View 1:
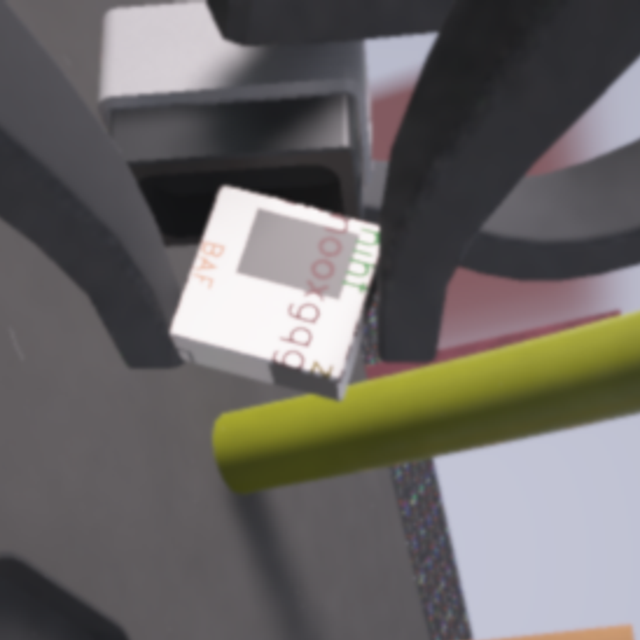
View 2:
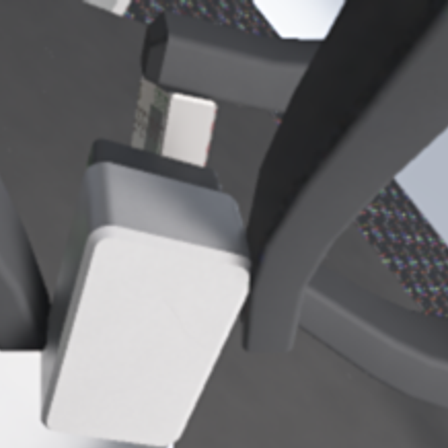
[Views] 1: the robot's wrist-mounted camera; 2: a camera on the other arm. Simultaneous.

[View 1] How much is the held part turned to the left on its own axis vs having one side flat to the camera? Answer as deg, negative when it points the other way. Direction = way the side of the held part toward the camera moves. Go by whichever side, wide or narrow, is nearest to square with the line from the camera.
14
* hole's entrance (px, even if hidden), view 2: (127, 250)
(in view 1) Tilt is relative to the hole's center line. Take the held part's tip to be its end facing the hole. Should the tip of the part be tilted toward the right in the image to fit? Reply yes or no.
no
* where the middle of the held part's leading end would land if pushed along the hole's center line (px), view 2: (186, 205)
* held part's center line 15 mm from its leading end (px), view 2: (158, 153)
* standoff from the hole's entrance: 8.3 mm
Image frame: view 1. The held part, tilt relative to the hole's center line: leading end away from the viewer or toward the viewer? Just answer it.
toward
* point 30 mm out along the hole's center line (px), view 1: (239, 406)
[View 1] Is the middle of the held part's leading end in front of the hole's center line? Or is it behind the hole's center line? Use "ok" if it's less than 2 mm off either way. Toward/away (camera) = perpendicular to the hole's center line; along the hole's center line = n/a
in front
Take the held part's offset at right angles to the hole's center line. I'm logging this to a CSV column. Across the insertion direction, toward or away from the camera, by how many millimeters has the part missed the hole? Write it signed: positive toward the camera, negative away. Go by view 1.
7.8
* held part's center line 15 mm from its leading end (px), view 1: (270, 328)
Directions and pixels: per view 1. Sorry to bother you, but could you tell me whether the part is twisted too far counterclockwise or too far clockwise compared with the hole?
Clockwise
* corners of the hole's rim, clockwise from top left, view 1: (126, 176), (337, 162), (346, 227), (157, 239)
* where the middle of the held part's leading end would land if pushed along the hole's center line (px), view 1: (305, 167)
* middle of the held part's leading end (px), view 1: (306, 222)
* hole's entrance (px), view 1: (242, 203)
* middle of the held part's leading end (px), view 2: (180, 175)
